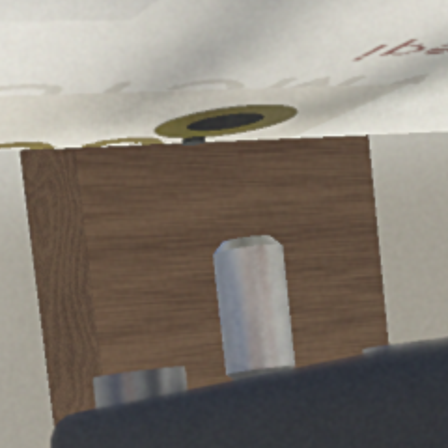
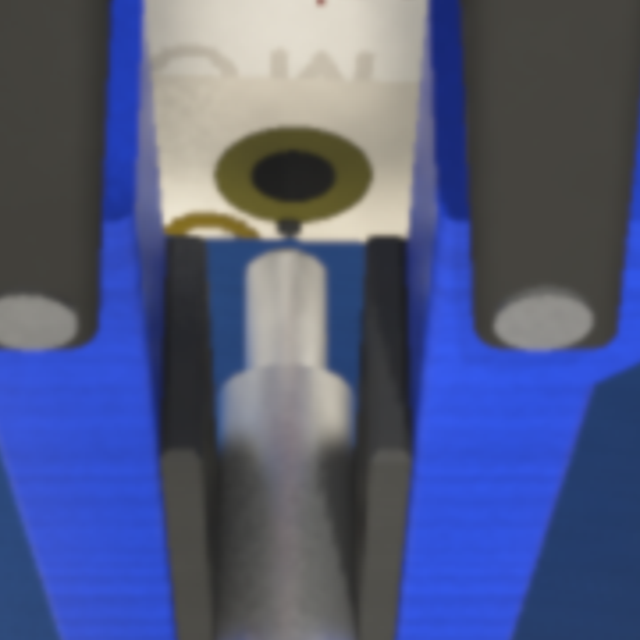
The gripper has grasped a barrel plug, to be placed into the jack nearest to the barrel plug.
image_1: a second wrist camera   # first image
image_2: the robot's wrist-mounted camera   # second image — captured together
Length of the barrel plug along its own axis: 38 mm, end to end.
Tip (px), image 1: (246, 239)
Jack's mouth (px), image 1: (225, 121)
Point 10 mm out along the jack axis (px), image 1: (239, 249)
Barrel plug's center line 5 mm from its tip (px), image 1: (253, 304)
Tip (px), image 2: (285, 265)
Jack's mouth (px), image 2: (293, 176)
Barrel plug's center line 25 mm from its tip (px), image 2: (285, 586)
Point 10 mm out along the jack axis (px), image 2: (293, 291)
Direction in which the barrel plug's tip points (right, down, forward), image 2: [0.00, -0.89, 0.46]
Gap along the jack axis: 9.6 mm
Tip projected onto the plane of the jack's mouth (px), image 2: (285, 154)
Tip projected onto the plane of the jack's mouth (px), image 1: (232, 114)
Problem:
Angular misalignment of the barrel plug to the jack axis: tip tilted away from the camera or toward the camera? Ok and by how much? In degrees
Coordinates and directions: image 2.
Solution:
0.0°
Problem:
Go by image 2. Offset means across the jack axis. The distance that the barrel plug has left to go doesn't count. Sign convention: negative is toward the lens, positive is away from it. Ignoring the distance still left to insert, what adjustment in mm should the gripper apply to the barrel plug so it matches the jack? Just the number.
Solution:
2.6
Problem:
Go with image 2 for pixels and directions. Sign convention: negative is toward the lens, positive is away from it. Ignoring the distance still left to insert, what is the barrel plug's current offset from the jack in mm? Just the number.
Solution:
-2.6
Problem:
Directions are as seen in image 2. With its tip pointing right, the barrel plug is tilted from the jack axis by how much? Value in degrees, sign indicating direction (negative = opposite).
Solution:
0.0
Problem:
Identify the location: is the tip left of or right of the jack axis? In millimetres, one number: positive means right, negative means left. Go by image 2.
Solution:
-0.5
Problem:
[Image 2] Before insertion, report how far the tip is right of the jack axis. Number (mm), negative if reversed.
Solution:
-0.5
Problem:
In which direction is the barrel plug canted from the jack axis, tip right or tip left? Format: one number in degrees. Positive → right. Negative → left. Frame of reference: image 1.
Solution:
0.0
